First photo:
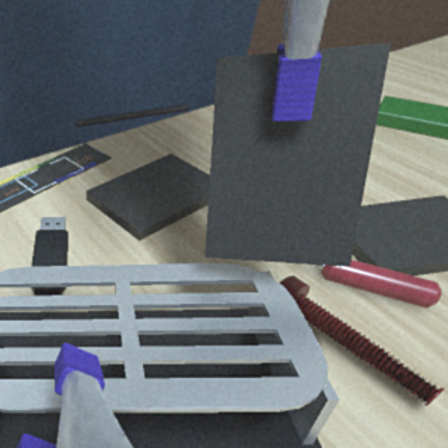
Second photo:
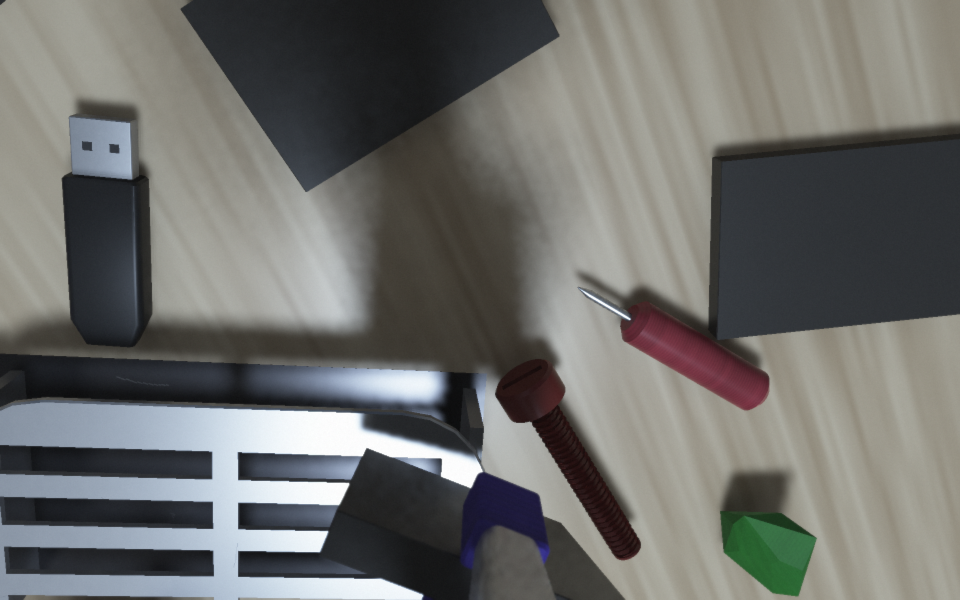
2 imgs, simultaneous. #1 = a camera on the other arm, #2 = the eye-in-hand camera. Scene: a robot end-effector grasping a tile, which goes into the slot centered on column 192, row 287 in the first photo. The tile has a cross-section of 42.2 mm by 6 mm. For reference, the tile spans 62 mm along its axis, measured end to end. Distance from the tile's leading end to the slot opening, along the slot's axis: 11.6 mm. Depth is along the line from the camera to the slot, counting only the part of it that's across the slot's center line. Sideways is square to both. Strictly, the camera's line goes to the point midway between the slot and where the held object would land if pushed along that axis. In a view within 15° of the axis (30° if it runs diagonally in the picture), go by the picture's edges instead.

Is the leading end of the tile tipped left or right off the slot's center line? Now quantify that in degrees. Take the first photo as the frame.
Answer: 9° right

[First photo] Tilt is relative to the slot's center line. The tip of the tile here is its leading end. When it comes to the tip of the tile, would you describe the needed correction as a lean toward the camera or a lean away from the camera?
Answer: Away

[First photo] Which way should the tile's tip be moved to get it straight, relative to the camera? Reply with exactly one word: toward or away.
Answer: away

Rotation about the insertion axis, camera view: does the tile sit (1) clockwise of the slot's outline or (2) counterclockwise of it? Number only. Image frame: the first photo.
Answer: 1
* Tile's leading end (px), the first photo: [273, 259]
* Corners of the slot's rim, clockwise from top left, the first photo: [129, 281], [252, 279], [258, 292], [131, 294]
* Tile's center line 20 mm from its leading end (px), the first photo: [280, 198]
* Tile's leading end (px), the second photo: [458, 499]
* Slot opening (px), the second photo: [341, 469]
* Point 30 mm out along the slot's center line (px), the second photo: [327, 549]
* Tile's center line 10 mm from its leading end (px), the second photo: [461, 509]
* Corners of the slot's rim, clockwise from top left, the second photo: [237, 452], [442, 458], [440, 485], [237, 480]
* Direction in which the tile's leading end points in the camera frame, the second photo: [-0.08, 0.06, 0.99]
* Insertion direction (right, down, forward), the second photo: [-0.09, -0.26, 0.96]
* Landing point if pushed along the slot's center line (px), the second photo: [455, 472]
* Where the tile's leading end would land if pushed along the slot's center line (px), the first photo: [264, 285]
